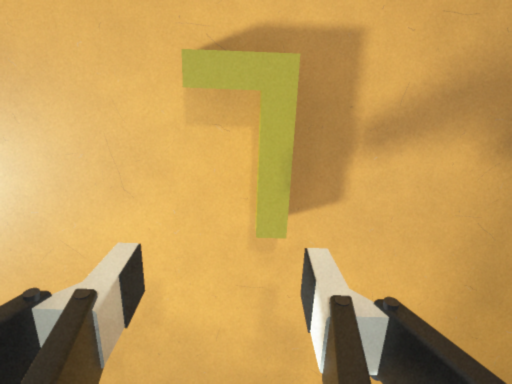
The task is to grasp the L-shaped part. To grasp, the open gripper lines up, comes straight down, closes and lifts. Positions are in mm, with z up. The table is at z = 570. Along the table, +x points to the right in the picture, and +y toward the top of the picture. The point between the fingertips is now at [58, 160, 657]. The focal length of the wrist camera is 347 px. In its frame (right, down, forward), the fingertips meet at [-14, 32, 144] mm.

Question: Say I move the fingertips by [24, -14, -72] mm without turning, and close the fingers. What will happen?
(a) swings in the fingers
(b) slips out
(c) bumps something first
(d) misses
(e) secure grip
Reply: e

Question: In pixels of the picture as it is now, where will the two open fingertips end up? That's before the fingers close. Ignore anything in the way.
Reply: [218, 222] and [324, 225]

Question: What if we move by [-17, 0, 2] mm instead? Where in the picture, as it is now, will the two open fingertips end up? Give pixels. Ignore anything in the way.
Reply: [101, 270] and [262, 274]

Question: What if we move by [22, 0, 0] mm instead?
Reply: [196, 267] and [354, 271]
